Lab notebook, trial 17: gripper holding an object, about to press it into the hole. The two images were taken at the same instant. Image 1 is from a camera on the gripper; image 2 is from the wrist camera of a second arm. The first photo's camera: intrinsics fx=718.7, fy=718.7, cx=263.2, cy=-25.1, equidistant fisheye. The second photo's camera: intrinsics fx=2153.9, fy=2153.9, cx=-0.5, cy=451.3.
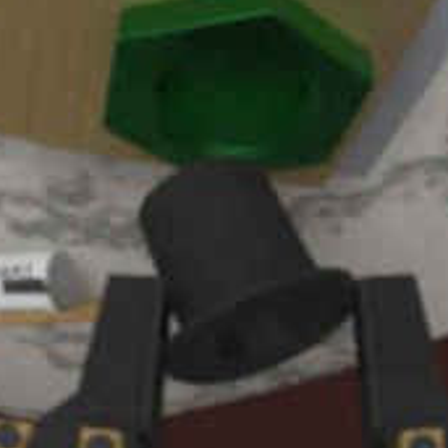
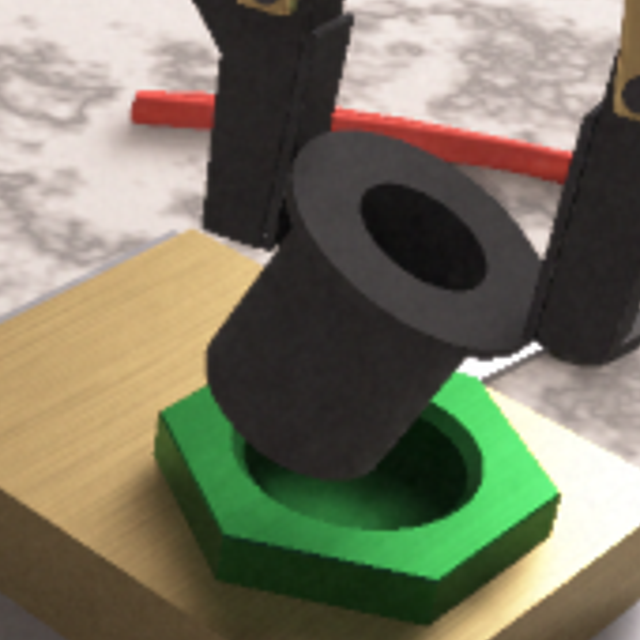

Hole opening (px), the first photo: [232, 110]
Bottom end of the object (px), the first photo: [203, 202]
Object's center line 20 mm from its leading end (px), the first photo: [240, 281]
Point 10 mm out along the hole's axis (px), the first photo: [230, 151]
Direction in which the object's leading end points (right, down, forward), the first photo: [-0.40, -0.57, 0.72]
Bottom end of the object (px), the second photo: [295, 399]
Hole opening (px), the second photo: [357, 450]
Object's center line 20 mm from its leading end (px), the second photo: [372, 301]
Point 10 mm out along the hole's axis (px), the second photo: [367, 393]
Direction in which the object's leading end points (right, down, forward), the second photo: [-0.41, 0.62, 0.67]
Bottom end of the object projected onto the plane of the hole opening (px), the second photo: [282, 480]
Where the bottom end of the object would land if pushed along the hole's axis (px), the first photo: [206, 145]

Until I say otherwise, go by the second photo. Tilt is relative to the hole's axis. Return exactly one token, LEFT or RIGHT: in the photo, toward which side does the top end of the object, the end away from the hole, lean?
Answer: RIGHT

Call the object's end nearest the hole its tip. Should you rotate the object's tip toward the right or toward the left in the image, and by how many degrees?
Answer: Toward the right, 23.2°

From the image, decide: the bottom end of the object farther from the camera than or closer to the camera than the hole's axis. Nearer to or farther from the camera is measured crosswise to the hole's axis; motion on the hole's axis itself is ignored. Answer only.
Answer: Closer

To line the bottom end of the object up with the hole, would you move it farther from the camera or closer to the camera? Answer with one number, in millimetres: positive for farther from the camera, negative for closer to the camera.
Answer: 10.2

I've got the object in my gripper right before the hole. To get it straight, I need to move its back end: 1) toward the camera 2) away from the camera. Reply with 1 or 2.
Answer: 2

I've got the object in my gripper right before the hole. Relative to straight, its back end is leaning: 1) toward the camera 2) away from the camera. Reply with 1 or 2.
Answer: 1
